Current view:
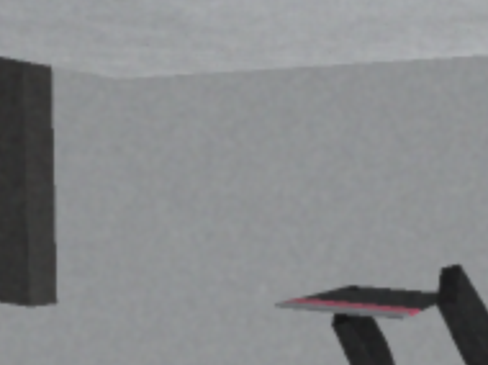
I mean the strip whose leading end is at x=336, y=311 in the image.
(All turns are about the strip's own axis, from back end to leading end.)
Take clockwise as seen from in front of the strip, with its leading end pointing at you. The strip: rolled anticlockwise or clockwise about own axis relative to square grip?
Clockwise
